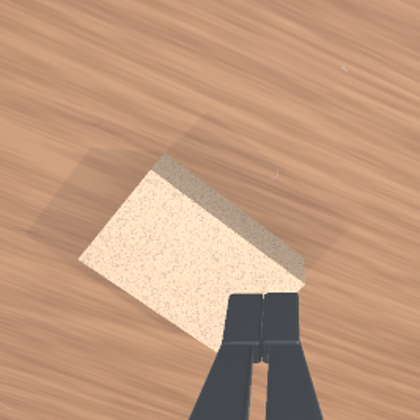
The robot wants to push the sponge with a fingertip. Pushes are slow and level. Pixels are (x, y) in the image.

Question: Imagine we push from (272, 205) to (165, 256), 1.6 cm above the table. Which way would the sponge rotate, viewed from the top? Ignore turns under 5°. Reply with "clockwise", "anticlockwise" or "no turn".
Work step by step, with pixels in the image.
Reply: In the image, it goes mostly left.
The center of mass is at (197, 258).
The push's line passes above the center of mass.
Pushing left, above the center of mass, turns it counterclockwise.
Answer: anticlockwise
